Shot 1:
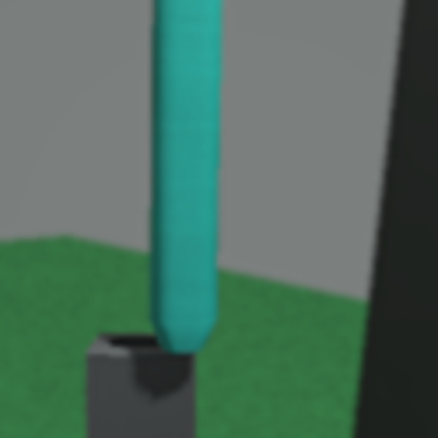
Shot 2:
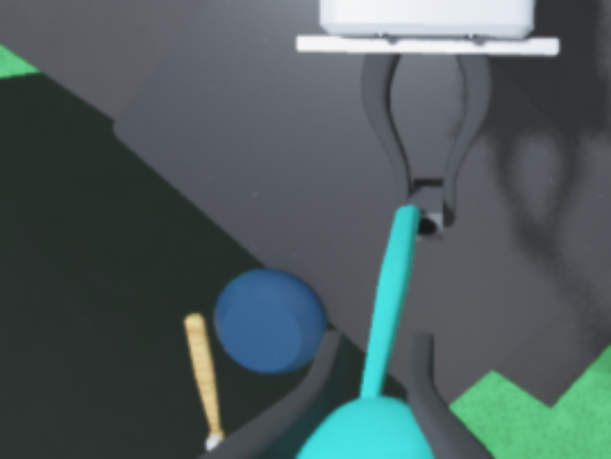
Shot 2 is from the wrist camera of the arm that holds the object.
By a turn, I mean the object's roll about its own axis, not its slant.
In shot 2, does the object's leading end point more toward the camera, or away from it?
away
